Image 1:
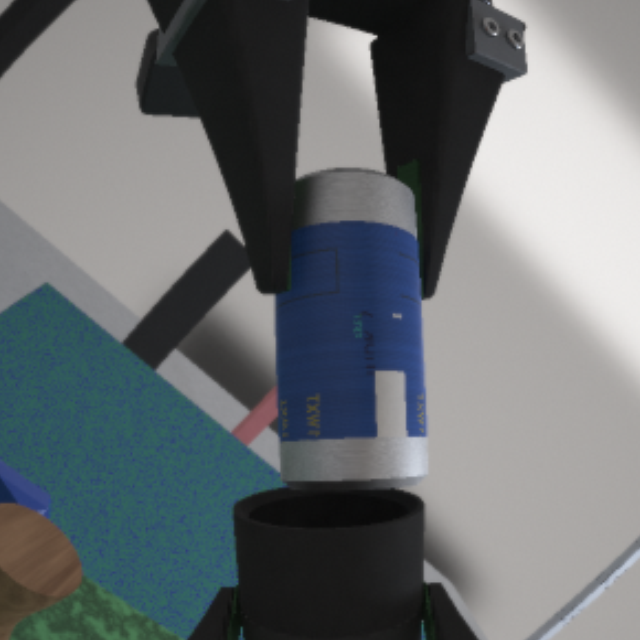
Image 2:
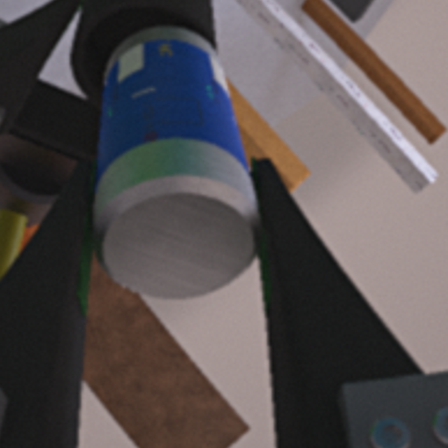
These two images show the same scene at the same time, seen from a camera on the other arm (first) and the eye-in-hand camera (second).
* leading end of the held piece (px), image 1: [354, 485]
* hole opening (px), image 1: [328, 503]
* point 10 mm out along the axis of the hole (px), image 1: [327, 455]
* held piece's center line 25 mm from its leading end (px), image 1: [350, 365]
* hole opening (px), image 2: [143, 64]
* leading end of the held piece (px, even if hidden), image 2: [164, 76]
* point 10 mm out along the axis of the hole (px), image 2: [142, 87]
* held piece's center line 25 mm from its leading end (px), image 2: [168, 129]
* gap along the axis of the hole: 3.3 mm
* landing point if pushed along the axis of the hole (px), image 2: [164, 69]
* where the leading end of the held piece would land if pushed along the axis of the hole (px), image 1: [354, 500]
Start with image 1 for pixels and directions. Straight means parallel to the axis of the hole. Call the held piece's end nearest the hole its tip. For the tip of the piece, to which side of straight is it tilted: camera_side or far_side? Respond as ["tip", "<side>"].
["tip", "camera_side"]
